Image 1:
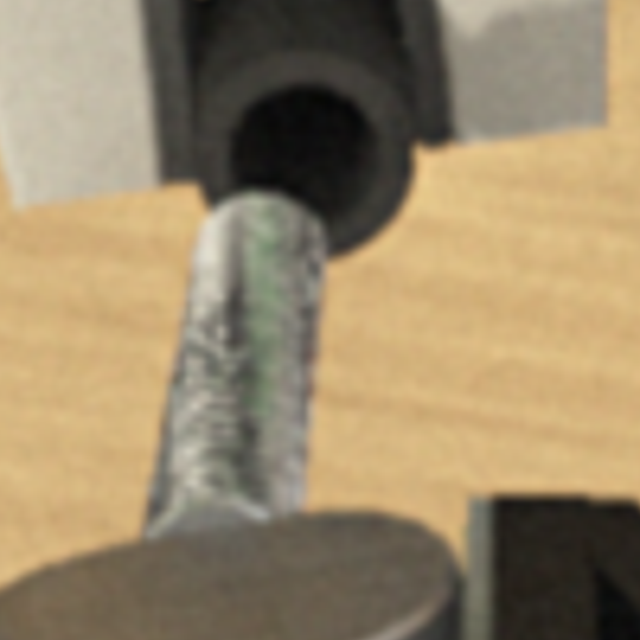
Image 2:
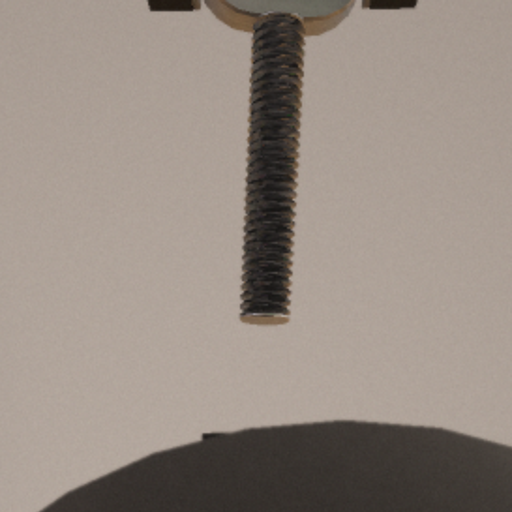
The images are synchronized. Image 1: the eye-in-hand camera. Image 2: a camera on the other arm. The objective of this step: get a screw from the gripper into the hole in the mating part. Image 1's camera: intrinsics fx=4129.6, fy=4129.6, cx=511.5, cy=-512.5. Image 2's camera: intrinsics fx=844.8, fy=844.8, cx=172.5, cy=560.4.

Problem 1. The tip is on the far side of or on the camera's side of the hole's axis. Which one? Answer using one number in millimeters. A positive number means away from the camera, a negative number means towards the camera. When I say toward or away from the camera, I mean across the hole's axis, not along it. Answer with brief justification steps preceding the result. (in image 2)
Image 2: tip at [264, 321], hole at [246, 433]
Image 1: tip at [261, 253], hole at [305, 158]
Let g be the gap along the axis, d the offset away from image 2's camera, and s the offset to the right in image 2
s ≈ 2.0 mm
In image 2 it looks 12.7 mm out along the axis: 1.0 g - 0.05 d = 12.7
In image 1 it looks 4.1 mm out along the axis: 0.34 g + 0.94 d + 0.02 s = 4.1
Solving: g = 12.7 mm, d = -0.3 mm
Answer: -0.3
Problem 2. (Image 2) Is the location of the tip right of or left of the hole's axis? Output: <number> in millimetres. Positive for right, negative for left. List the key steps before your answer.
Tip at [264, 321], hole at [246, 433]
Gap along the axis ≈ 12.7 mm
Pushed straight in, it lands at [263, 433]
Its miss has a component of 17.3 px right
Scale that way ≈ 8.68 px/mm
Offset = 17.3 / 8.68 = 2.0 mm
Answer: +2.0
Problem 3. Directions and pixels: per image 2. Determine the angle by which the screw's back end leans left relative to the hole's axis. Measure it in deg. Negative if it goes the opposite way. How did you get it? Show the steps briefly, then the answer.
Tip at [264, 321]
30 mm back along its center line: [278, 42]
If it were straight, that would be at [266, 43]
The difference has a component of 11.9 px right
At about 9.14 px/mm, that's 11.9 / 9.14 = 1.3 mm
Its back end leans asin(1.3 / 30) = 2° that way, so its tip points left
Answer: -2
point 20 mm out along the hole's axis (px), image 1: [307, 320]
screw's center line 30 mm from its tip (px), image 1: [219, 550]
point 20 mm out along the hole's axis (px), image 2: [247, 256]
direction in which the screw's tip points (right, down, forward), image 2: [-0.04, 0.99, 0.11]
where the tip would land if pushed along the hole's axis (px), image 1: [262, 154]
